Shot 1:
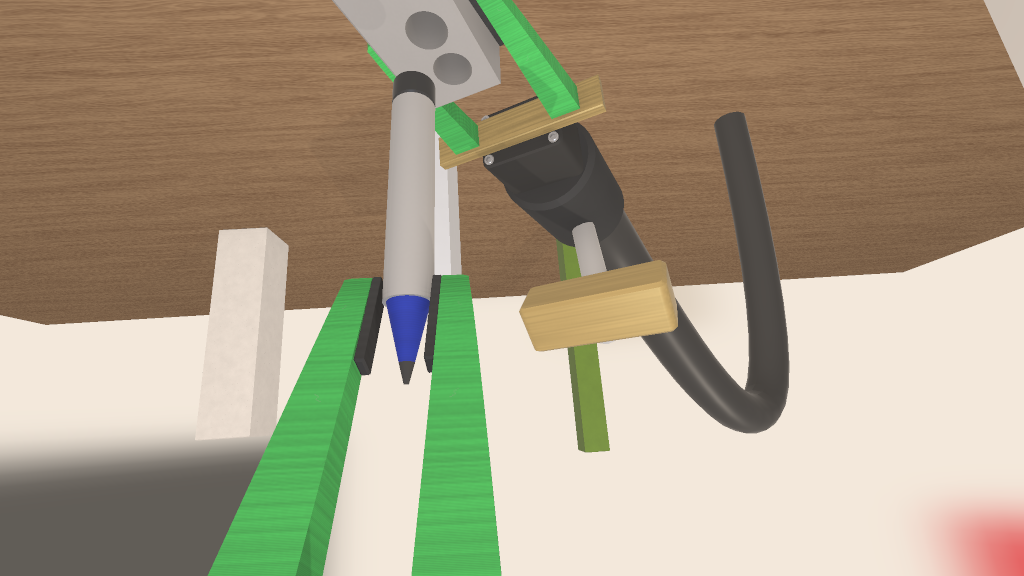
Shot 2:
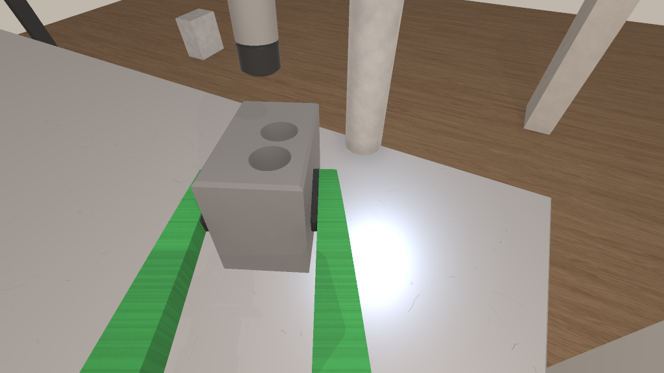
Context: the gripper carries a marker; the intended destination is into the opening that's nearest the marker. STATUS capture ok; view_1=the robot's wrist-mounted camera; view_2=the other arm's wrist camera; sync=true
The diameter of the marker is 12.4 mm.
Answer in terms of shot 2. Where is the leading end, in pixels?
(261, 69)
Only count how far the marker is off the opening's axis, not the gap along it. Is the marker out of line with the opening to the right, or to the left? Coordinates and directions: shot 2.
left
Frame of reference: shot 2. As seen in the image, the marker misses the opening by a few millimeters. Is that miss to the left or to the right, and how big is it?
To the left, 3.2 mm
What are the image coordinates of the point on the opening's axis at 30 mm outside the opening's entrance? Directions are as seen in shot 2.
(268, 40)
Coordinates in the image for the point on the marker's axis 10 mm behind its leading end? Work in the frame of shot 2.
(256, 34)
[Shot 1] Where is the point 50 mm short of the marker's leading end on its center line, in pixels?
(410, 232)
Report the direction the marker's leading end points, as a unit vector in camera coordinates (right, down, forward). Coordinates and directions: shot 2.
[-0.02, 0.73, 0.68]
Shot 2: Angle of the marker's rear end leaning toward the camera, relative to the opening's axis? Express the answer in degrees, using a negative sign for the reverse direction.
+1.0
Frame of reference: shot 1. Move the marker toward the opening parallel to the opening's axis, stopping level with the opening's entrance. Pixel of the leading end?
(417, 34)
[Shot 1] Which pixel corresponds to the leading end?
(414, 85)
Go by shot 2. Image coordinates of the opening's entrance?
(279, 131)
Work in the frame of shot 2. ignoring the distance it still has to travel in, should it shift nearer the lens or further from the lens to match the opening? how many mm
nearer the lens, 1.2 mm
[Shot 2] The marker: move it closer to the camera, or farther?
Closer
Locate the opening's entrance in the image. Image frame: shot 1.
(426, 31)
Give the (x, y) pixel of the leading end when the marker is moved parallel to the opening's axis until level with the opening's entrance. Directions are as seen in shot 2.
(270, 130)
